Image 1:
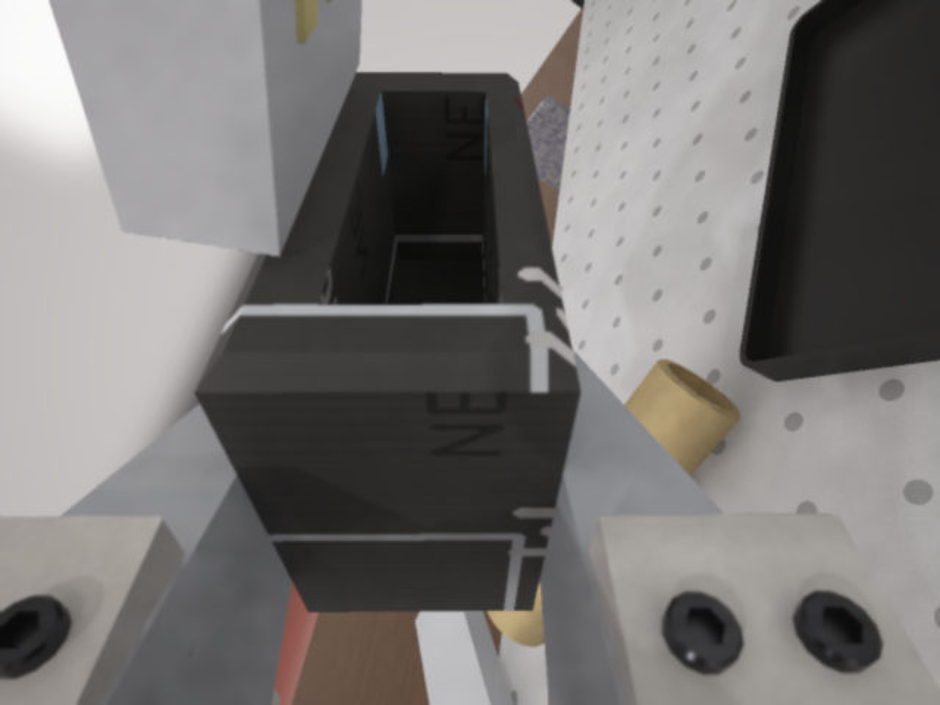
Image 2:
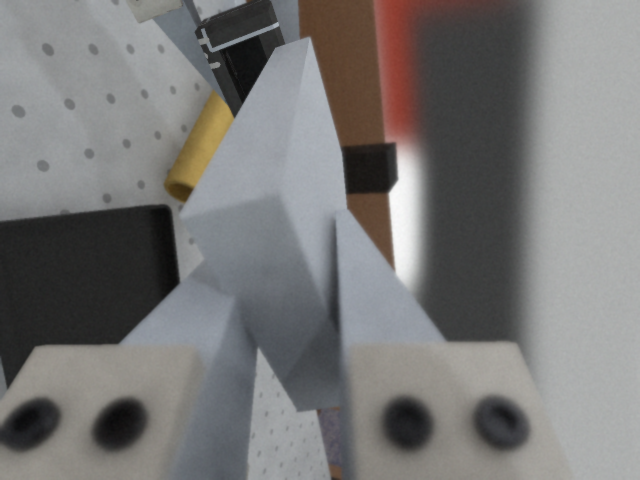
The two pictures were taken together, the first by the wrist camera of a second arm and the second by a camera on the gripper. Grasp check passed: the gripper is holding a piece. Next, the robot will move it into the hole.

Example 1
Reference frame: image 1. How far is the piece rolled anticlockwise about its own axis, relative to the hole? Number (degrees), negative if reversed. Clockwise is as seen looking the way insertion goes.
-1
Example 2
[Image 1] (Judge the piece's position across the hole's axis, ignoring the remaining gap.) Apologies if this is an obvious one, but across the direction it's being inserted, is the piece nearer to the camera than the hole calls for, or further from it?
further
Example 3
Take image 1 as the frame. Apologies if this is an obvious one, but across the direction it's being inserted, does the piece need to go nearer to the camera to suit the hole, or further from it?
nearer
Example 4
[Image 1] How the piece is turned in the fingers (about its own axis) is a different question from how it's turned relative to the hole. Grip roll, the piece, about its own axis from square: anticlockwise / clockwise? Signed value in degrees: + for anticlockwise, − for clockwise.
15
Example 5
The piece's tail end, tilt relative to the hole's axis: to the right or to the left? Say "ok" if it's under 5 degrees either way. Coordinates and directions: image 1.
right
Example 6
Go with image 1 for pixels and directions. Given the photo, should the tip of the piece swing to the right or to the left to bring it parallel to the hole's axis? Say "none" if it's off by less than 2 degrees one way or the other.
right
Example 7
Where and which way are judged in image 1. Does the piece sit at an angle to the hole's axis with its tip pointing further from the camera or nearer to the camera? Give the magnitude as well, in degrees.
further, 5 degrees
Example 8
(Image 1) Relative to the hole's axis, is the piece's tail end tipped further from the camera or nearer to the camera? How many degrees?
nearer, 5 degrees
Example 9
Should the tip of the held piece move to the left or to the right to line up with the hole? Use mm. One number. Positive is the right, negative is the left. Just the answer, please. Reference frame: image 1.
17
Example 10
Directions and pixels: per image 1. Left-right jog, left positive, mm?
-17 mm
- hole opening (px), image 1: (425, 168)
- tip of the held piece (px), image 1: (272, 127)
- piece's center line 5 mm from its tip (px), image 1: (268, 84)
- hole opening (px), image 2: (264, 106)
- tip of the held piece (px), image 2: (311, 104)
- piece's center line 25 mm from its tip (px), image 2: (309, 126)
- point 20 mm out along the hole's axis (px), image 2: (267, 123)
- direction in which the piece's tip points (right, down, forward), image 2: [0.01, -0.59, 0.81]
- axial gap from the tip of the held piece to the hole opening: 3 mm
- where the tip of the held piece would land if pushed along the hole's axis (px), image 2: (310, 102)
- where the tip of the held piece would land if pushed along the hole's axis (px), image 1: (277, 149)
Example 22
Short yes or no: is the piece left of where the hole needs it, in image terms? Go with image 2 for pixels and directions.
No
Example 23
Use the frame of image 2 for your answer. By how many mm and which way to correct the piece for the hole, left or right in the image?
18 mm left
